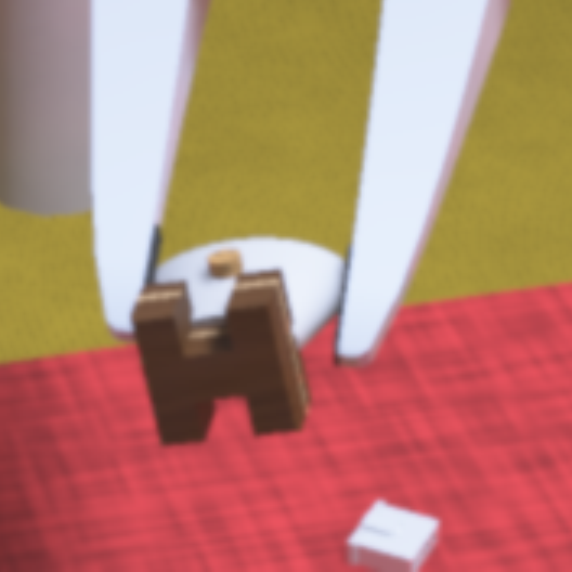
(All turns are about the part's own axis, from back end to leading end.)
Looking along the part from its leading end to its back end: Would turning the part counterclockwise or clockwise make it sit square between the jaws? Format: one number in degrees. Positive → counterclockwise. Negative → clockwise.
-14.1
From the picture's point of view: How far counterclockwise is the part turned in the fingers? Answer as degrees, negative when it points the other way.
+14.1
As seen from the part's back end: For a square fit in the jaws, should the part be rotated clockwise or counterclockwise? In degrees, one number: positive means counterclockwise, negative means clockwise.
+14.1
